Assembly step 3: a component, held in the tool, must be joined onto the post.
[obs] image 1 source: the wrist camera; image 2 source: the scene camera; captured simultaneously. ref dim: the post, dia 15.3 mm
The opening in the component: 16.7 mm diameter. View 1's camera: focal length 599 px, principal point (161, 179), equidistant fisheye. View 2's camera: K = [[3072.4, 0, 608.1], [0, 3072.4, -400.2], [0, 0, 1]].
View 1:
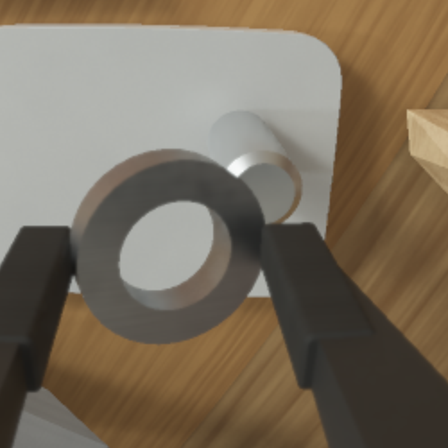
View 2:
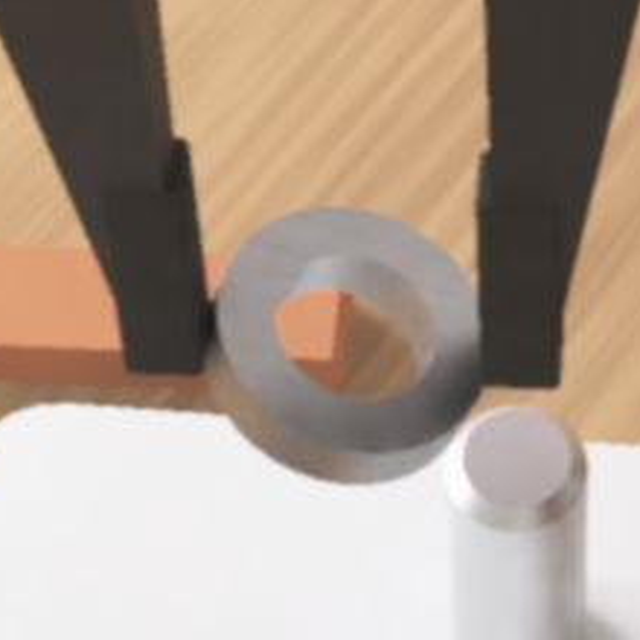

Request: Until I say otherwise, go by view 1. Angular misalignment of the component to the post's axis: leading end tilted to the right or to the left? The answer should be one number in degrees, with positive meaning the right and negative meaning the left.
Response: -19
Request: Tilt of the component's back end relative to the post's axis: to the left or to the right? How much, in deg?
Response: 19 degrees right
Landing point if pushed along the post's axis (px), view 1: (162, 198)
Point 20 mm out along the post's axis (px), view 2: (514, 349)
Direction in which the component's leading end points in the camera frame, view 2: [-0.34, 0.70, 0.63]
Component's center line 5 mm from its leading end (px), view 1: (173, 253)
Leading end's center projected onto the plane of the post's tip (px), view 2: (346, 456)
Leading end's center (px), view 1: (162, 240)
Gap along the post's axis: 0.0177 m
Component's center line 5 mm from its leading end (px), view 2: (352, 333)
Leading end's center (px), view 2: (338, 360)
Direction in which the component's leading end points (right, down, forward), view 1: [-0.32, -0.28, 0.90]
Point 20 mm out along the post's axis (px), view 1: (283, 241)
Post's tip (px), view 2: (516, 458)
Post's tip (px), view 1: (263, 194)
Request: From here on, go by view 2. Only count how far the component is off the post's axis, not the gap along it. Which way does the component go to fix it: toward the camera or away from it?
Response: Toward the camera, 1.6 mm.
